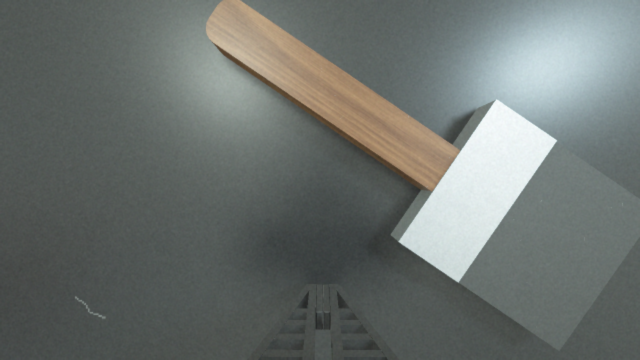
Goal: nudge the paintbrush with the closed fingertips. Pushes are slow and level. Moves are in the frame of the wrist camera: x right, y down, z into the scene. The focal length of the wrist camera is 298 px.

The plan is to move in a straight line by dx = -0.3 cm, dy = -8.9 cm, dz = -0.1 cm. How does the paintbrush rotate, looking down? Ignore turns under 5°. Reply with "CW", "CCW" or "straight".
CW
